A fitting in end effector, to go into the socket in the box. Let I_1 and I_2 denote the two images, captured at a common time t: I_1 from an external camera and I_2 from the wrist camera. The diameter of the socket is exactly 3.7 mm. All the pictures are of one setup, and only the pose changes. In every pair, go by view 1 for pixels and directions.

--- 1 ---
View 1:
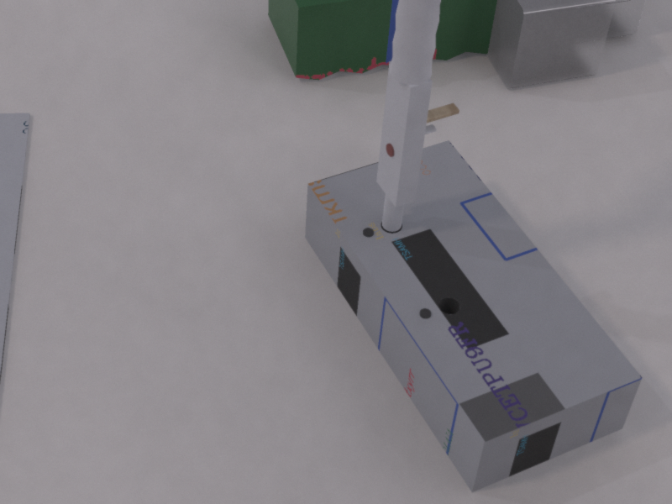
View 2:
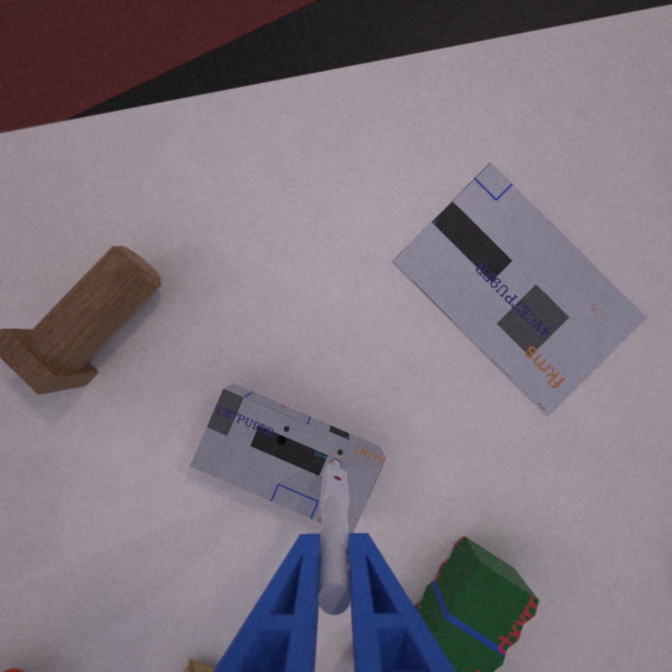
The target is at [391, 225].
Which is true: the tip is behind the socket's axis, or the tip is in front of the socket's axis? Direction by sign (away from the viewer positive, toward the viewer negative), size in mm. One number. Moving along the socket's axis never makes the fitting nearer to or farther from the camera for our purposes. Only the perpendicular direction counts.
0.0
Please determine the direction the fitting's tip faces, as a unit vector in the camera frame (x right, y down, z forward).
[-0.06, 0.68, 0.73]

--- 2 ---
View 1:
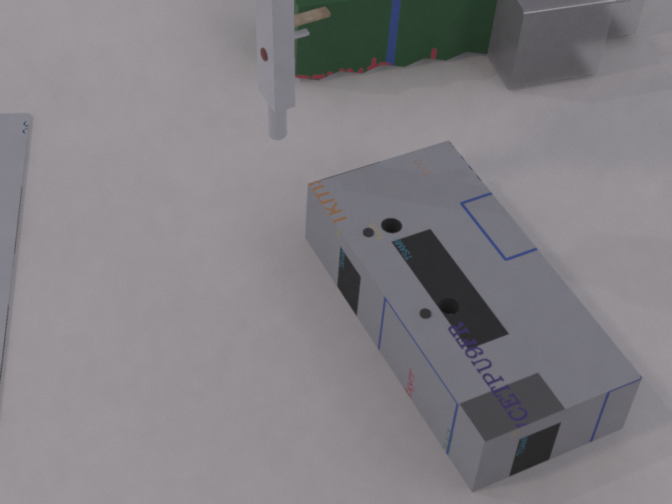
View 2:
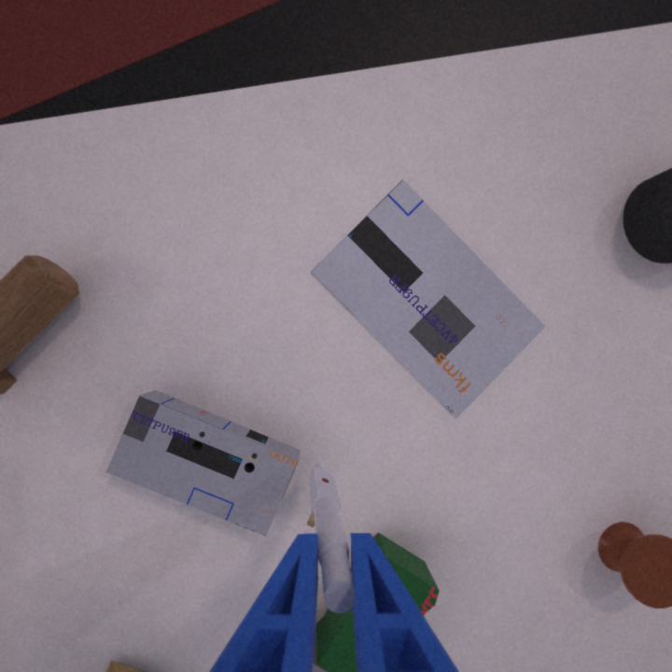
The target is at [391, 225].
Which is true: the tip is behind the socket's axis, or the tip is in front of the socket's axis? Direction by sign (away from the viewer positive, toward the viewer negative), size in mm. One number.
+14.0
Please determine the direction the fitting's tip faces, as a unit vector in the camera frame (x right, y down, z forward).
[-0.02, 0.69, 0.73]
